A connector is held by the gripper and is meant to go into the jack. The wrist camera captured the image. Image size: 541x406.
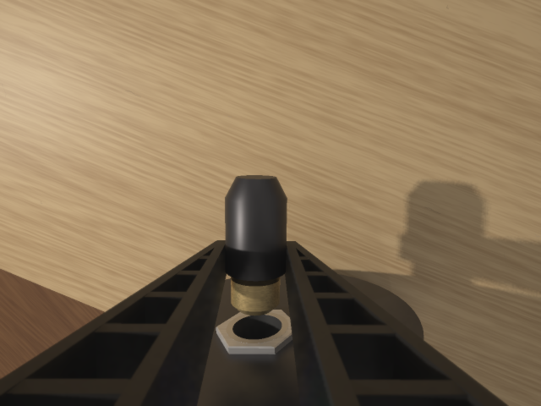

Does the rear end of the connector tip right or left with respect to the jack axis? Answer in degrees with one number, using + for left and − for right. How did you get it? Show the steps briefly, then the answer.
Leading end at (255, 308)
30 mm back along its center line: (255, 225)
If it were straight, that would be at (248, 226)
The difference has a component of 7.2 px right
At about 2.93 px/mm, that's 7.2 / 2.93 = 2.5 mm
Its rear end leans asin(2.5 / 30) = 5° that way, so its leading end points left
Final answer: -5
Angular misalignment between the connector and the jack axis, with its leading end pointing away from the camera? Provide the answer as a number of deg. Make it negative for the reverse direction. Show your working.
If it were straight, the connector would be seen about 64° from end-on
It's seen about 66° from end-on
Its rear end leans 66 - 64 = 2° farther from the camera, so its leading end points closer to the camera
Final answer: -2
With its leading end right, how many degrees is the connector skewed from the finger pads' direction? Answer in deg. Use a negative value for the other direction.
0
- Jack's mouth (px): (257, 326)
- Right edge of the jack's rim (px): (281, 324)
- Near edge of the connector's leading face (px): (255, 315)
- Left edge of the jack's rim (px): (232, 328)
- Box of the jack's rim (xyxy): [232, 314, 282, 339]
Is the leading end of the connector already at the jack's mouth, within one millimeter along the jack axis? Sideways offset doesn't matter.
No
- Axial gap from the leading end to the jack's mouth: 7.8 mm
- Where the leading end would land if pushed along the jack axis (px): (256, 328)
